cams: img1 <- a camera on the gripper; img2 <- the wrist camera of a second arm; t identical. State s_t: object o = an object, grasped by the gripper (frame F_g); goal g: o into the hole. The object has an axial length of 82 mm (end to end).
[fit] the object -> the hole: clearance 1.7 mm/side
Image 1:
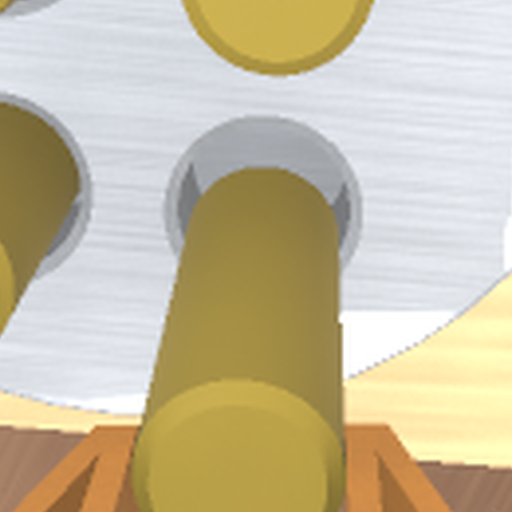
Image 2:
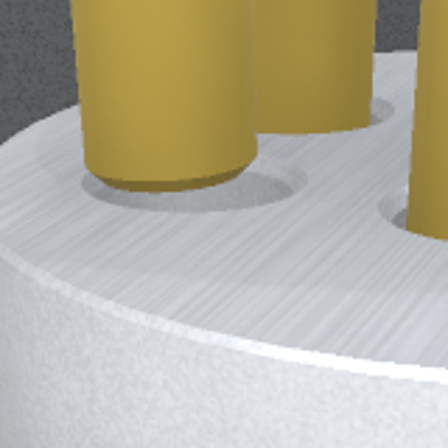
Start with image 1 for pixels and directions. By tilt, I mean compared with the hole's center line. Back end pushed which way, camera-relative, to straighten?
Toward the camera.

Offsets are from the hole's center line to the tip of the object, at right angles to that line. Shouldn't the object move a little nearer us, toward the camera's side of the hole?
Yes
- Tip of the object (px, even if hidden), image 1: (263, 235)
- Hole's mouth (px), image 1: (263, 214)
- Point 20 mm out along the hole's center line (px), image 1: (258, 252)
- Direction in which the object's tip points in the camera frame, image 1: [0.01, -0.42, 0.91]
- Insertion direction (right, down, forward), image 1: [0.01, -0.38, 0.93]
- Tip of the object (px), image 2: (171, 173)
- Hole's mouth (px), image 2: (194, 179)
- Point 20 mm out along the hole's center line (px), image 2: (193, 21)
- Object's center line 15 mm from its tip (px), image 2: (164, 56)
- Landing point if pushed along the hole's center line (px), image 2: (171, 177)
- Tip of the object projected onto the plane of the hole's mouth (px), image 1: (263, 234)
